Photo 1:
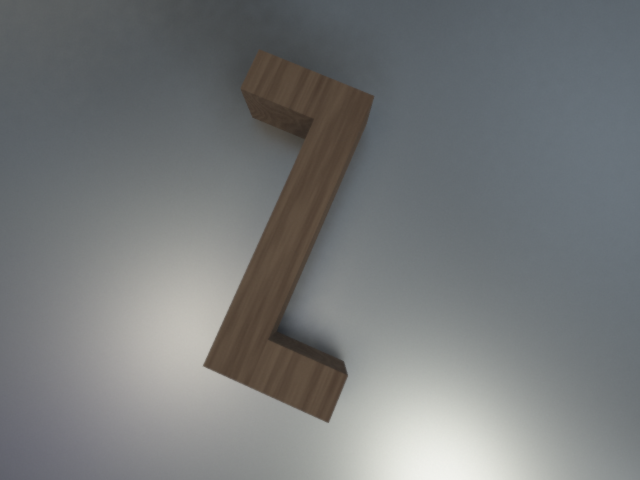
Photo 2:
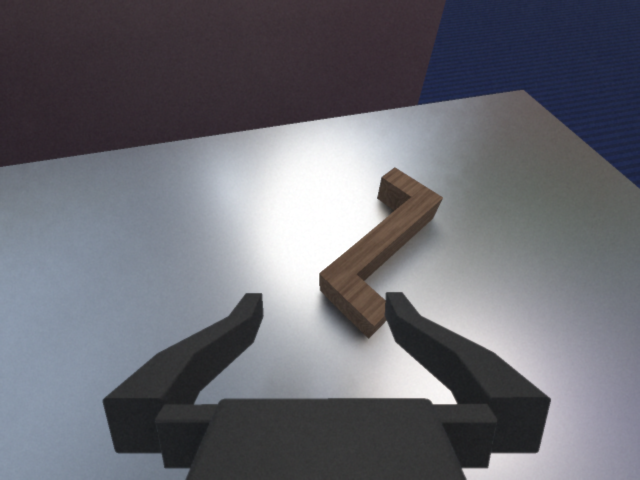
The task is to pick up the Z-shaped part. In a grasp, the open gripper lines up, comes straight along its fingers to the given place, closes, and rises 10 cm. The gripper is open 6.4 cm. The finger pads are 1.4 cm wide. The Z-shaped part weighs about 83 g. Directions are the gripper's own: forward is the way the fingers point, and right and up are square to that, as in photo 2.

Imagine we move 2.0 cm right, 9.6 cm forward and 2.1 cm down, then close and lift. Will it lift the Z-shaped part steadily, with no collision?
Yes

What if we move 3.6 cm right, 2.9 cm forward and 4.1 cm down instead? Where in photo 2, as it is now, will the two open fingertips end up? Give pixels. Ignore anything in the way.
[330, 340] and [428, 339]

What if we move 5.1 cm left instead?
[166, 305] and [287, 304]
